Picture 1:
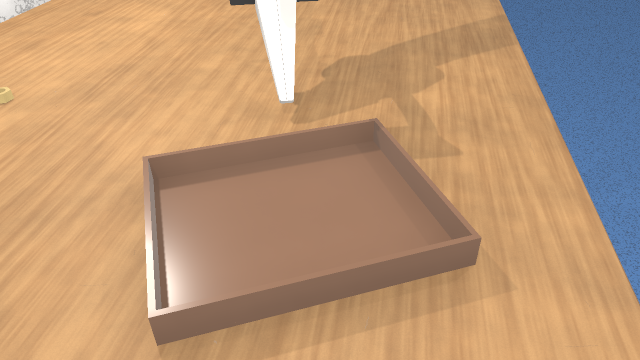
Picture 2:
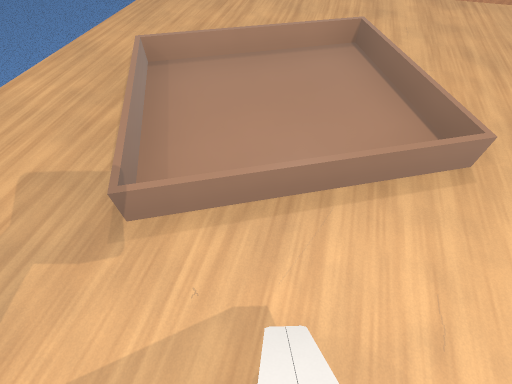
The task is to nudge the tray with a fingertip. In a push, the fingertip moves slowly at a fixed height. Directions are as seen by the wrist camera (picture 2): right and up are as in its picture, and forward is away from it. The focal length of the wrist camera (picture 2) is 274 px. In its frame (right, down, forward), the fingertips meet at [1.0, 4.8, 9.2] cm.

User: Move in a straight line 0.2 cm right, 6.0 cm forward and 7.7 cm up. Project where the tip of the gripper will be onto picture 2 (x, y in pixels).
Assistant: [276, 138]

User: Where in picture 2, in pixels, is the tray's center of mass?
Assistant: [276, 98]

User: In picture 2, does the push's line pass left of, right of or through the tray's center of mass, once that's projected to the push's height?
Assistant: Through it

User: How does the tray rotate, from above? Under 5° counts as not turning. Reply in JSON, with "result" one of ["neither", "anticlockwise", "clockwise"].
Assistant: {"result": "neither"}

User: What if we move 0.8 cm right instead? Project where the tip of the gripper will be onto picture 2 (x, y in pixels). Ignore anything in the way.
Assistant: [308, 333]

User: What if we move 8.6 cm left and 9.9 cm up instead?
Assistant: [30, 39]

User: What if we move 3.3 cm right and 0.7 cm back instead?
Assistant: [392, 345]
